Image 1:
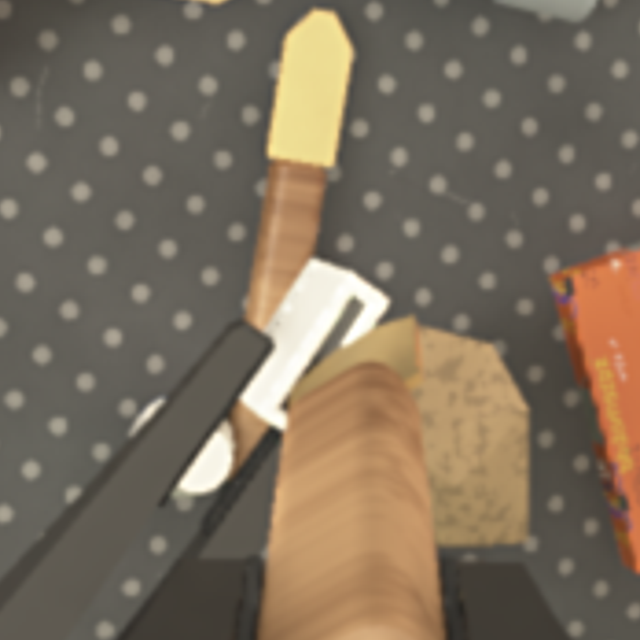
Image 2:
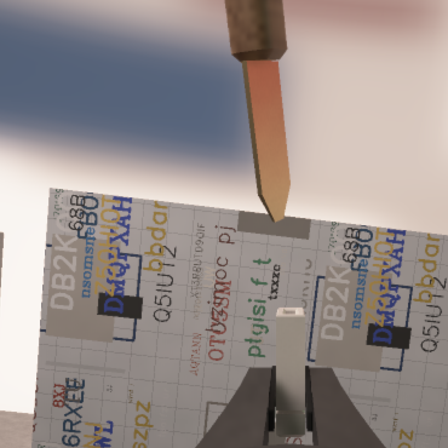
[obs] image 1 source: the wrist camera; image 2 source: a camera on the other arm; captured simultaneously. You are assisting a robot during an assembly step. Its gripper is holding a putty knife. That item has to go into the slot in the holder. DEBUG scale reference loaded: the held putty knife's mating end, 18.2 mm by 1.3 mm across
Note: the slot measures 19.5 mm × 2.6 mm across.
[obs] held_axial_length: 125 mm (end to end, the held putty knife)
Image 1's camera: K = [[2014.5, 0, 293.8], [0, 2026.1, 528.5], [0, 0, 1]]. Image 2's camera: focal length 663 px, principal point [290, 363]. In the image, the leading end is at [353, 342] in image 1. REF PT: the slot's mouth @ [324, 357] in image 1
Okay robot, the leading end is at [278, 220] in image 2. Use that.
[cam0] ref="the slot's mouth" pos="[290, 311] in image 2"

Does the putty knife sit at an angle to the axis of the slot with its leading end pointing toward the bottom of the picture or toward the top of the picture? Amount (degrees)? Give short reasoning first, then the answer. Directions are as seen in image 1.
Leading end at [353, 342]
50 mm back along its center line: [352, 445]
If it were straight, that would be at [449, 391]
The difference has a component of 53.8 px toward the bottom of the picture
At about 9.19 px/mm, that's 53.8 / 9.19 = 5.9 mm
Its tail end leans asin(5.9 / 50) = 7° that way, so its leading end points toward the top of the picture
So: up, 7 degrees

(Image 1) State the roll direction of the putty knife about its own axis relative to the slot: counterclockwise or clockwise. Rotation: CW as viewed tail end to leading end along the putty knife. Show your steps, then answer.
Across its leading end, its midline runs from [336, 352] to [371, 331]
Matched to the slot, that would run from [341, 358] to [366, 325]
So it's rolled about 23° clockwise
So: clockwise

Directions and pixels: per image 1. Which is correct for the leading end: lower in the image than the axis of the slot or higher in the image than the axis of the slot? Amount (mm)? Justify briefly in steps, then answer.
Leading end at [353, 342], slot at [324, 357]
Gap along the axis ≈ 23.6 mm
Pushed straight in, it lands at [319, 324]
Its miss has a component of 32.5 px toward the top of the picture
Scale that way ≈ 6.98 px/mm
Offset = 32.5 / 6.98 = 4.7 mm
So: higher, 4.7 mm

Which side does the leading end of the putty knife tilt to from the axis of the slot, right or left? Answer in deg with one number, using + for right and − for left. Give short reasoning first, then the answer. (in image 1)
Leading end at [353, 342]
50 mm back along its center line: [352, 445]
If it were straight, that would be at [449, 391]
The difference has a component of 93.5 px left
At about 8.98 px/mm, that's 93.5 / 8.98 = 10.4 mm
Its tail end leans asin(10.4 / 50) = 12° that way, so its leading end points right
So: 12

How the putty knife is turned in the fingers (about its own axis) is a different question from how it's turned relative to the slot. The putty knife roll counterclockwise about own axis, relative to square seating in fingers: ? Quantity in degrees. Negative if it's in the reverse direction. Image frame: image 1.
32
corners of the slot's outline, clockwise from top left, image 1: [354, 295], [369, 305], [293, 418], [279, 408]
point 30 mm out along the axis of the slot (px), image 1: [369, 383]
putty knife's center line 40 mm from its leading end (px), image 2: [259, 53]
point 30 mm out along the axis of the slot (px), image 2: [290, 194]
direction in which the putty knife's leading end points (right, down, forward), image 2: [0.10, 0.92, 0.37]
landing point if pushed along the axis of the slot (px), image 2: [278, 309]

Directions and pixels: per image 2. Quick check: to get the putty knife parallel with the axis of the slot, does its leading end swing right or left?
left

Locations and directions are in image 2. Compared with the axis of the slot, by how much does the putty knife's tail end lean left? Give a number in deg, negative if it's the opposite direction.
6
